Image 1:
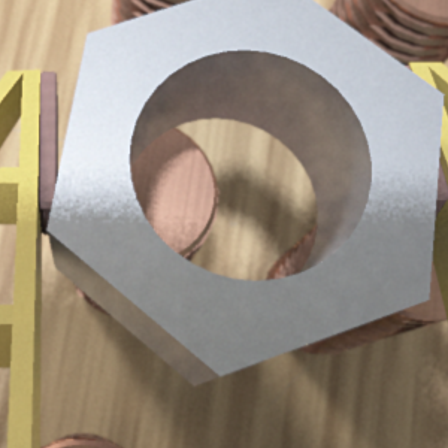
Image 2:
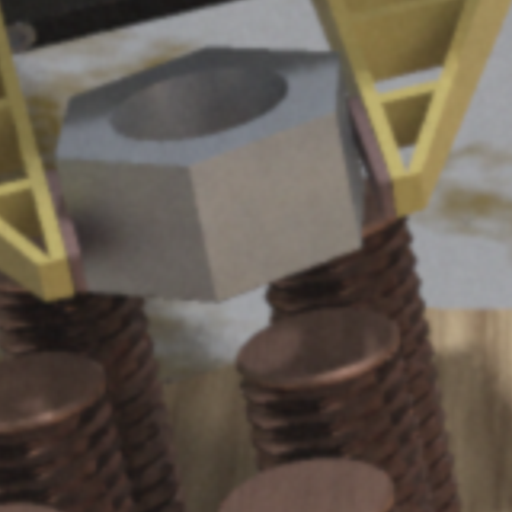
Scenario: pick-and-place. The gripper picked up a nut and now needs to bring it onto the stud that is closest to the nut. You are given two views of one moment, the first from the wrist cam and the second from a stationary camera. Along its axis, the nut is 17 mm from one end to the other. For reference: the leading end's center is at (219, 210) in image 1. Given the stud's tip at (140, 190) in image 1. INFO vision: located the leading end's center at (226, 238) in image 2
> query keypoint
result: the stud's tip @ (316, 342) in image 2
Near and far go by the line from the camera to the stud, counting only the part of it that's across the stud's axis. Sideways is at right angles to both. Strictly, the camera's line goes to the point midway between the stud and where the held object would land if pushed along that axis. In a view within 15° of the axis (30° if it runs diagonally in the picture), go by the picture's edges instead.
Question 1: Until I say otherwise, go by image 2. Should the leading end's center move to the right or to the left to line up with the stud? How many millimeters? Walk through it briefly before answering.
Leading end at (226, 238), stud at (316, 342)
Gap along the axis ≈ 12.7 mm
Pushed straight on, it lands at (246, 336)
Its miss has a component of 67.3 px to the left
Scale that way ≈ 8.61 px/mm
Offset = 67.3 / 8.61 = 7.8 mm
Answer: 7.8 mm right
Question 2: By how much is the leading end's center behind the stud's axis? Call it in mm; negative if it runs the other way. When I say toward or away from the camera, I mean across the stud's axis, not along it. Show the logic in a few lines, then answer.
Image 2: leading end at (226, 238), stud at (316, 342)
Image 1: leading end at (219, 210), stud at (140, 190)
Let g be the gap along the axis, d the offset away from image 2's camera, and s the offset to the right in image 2
s ≈ -7.8 mm
In image 2 it looks 13.8 mm out along the axis: 0.91 g + 0.41 d = 13.8
In image 1 it looks -0.3 mm out along the axis: 0.29 g - 0.94 d - 0.16 s = -0.3
Solving: g = 12.7 mm, d = 5.6 mm
Answer: 5.6
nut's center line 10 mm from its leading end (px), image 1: (236, 183)
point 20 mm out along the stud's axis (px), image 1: (153, 134)
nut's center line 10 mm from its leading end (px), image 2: (210, 160)
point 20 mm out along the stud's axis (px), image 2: (285, 185)
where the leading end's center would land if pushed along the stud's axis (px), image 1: (203, 237)
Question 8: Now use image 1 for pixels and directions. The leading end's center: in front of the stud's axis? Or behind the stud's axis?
in front
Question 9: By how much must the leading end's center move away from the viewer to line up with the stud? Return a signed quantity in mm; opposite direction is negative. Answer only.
2.7
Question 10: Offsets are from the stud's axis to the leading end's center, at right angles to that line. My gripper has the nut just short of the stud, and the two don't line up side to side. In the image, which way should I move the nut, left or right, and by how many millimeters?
Left, 9.2 mm
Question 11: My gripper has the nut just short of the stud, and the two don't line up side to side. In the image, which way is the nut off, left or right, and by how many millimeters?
Right, 9.2 mm
